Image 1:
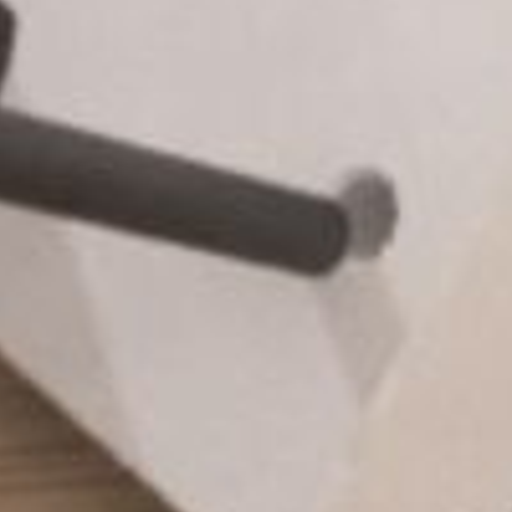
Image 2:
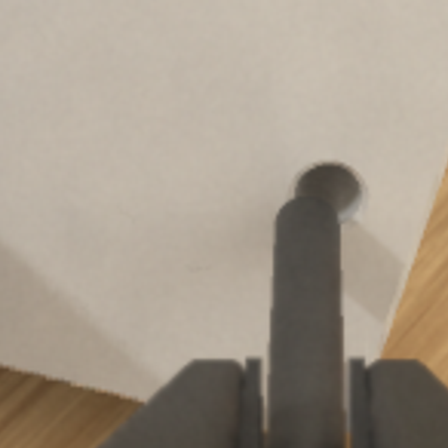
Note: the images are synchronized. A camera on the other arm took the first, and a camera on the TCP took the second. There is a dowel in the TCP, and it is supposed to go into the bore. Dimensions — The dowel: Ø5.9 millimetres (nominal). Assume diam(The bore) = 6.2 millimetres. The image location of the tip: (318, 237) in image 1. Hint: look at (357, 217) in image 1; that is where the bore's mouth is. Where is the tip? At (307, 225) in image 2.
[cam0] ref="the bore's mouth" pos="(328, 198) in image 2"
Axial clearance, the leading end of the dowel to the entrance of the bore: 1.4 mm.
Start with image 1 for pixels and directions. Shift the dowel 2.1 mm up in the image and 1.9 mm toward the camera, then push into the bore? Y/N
Yes. It's already straight, so go ahead.
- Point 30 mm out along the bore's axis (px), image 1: (63, 137)
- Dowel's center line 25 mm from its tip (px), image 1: (73, 173)
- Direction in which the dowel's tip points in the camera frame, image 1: [0.63, 0.15, 0.77]
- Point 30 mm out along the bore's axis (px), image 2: (331, 356)
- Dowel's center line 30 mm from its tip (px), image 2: (306, 389)
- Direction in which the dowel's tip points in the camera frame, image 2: [0.00, -0.41, 0.91]
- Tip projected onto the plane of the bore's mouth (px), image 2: (307, 219)
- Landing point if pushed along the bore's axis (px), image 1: (330, 240)
